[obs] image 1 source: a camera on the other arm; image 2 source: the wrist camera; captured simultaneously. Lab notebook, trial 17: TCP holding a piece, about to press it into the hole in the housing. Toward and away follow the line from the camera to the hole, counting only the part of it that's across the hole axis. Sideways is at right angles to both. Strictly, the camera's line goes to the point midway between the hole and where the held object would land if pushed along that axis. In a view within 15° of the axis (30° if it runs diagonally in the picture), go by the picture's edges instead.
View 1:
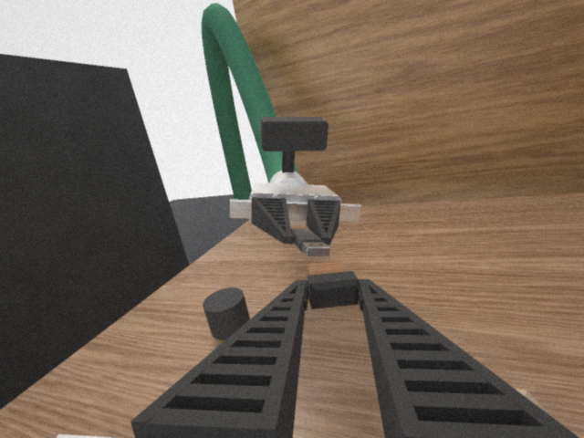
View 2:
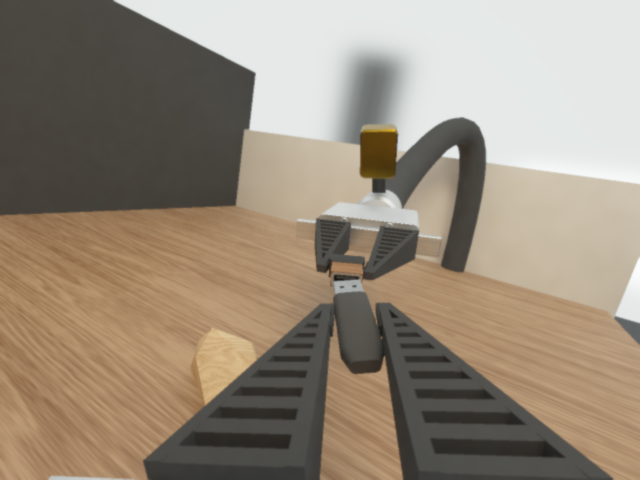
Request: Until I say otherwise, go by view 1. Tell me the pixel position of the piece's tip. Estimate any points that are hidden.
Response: [318, 252]

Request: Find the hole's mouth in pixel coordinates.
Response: [324, 270]

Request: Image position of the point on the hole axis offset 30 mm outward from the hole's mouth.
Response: [314, 247]

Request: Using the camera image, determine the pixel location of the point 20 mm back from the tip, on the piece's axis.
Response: [308, 242]

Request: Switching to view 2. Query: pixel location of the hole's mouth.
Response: [346, 280]

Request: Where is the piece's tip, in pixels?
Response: [346, 284]

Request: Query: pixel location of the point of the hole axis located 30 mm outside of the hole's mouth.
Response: [345, 309]

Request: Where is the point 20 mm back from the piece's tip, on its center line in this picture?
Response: [352, 310]

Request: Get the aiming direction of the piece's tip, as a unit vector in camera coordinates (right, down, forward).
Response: [-0.03, -0.36, 0.93]

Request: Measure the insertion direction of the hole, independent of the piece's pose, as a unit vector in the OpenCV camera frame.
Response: [0.09, -0.27, 0.96]

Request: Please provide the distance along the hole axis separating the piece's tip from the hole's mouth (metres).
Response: 0.014

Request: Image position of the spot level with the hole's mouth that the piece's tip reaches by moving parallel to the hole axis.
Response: [347, 273]

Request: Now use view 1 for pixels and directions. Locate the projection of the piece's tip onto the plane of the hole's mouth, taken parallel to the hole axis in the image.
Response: [323, 262]

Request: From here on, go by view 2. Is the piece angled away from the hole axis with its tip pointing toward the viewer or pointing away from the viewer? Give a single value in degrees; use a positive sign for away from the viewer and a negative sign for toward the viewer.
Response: -5.5

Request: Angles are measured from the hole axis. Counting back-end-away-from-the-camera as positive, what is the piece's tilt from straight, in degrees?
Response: 5.5 degrees

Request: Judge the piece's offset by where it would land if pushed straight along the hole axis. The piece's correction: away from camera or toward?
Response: Away from the camera.

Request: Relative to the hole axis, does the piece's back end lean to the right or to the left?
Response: right

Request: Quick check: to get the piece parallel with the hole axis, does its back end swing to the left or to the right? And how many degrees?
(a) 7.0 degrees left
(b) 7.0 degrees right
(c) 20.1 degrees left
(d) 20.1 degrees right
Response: a

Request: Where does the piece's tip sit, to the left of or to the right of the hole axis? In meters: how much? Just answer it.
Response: 0.000 m

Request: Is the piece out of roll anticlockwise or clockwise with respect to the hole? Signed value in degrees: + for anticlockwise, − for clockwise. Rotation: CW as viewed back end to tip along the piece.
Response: 7.0

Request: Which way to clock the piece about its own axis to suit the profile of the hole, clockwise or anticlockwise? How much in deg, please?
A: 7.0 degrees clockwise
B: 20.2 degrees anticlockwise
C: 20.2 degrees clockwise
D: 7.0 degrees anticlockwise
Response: A
